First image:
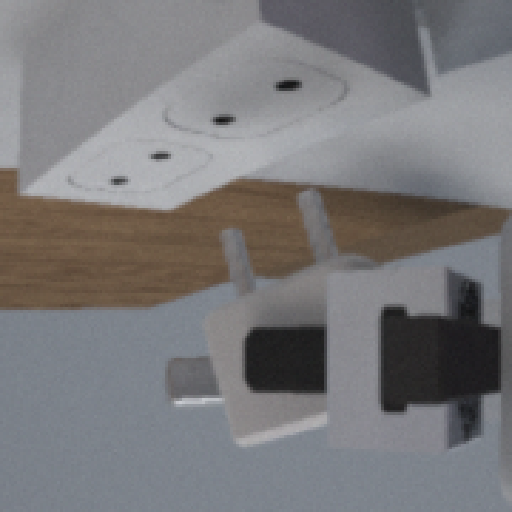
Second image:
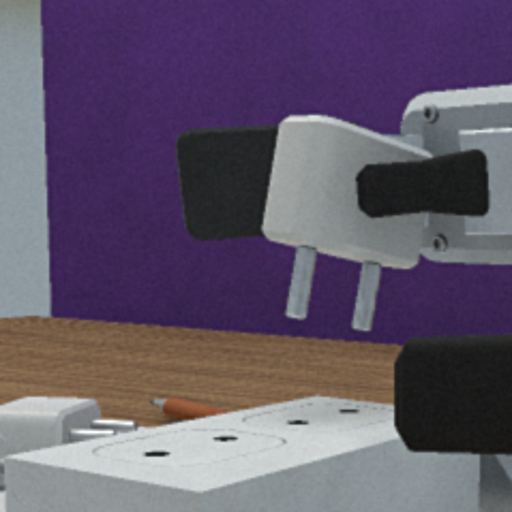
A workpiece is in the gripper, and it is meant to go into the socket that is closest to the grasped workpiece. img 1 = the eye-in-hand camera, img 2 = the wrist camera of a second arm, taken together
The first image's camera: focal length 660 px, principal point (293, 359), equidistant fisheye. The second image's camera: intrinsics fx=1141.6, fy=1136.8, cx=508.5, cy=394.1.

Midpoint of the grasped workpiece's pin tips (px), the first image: (267, 213)
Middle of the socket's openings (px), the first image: (254, 103)
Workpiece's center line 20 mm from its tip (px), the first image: (294, 308)
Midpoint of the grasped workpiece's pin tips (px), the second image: (329, 324)
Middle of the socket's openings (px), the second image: (324, 416)
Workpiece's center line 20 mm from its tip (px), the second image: (344, 235)
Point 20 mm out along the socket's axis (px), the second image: (324, 330)
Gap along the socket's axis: 22 mm
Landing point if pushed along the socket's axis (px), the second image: (329, 420)
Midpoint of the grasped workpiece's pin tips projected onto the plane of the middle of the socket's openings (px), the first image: (257, 112)
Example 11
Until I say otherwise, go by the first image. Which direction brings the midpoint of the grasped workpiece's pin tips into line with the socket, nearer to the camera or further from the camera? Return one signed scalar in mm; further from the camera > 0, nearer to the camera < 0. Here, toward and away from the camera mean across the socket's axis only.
-5
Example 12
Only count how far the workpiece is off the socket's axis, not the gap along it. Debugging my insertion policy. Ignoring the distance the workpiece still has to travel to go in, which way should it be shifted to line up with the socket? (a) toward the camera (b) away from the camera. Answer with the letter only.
a
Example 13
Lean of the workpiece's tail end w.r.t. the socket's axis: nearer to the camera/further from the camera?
Nearer
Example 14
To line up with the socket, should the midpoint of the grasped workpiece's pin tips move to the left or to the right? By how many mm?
0 mm
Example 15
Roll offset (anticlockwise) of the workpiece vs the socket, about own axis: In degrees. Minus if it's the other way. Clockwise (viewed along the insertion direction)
-14
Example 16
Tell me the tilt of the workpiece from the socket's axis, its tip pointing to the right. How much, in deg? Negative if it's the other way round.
-10
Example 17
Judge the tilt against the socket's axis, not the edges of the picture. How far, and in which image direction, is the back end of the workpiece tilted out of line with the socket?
10° to the right
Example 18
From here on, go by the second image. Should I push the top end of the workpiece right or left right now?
Left
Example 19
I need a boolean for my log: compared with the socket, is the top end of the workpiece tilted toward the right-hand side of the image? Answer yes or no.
yes
